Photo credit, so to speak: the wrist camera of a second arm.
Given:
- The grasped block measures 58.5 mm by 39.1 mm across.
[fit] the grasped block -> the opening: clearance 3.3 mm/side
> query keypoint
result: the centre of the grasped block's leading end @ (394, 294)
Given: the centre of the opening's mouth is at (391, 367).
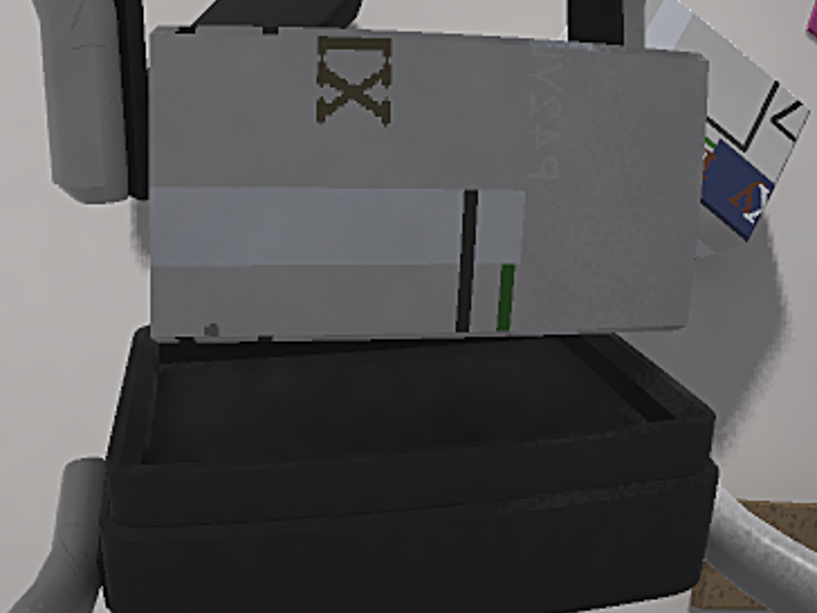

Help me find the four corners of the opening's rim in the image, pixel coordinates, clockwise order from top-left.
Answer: (157, 329), (557, 304), (686, 410), (138, 457)
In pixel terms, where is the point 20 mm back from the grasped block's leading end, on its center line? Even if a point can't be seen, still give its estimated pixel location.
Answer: (401, 128)
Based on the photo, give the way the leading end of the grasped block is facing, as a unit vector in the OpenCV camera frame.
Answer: [-0.01, 0.98, 0.21]
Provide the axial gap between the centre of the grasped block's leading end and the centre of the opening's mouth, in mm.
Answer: 13
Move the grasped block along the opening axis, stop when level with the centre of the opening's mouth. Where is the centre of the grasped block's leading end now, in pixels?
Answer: (394, 393)
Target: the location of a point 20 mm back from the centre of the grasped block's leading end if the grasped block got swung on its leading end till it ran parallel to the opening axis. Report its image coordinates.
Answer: (391, 128)
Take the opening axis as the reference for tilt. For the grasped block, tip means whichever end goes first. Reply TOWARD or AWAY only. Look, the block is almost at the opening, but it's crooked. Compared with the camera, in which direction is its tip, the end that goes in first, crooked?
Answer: TOWARD
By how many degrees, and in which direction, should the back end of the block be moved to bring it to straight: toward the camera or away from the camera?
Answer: 2.6°, toward the camera
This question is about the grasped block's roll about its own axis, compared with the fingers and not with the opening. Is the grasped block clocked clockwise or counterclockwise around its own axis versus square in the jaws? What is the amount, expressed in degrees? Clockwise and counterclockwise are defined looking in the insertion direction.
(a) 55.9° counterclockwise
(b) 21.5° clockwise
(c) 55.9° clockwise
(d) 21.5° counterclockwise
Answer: b
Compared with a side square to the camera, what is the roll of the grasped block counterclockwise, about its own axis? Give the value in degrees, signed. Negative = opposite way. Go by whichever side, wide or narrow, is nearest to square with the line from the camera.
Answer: 15.2
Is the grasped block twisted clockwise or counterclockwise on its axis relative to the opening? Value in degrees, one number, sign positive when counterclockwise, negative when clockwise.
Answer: 3.1
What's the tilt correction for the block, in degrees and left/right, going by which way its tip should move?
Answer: 3.3° right
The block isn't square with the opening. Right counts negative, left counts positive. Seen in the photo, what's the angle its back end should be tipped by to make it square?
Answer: 3.3°
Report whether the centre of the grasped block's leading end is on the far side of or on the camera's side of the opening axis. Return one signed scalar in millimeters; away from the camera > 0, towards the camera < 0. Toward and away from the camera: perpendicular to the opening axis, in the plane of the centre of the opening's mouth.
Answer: -9
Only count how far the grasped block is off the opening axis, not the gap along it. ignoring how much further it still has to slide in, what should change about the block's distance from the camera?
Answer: make it farther
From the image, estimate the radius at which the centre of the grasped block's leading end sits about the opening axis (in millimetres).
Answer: 9
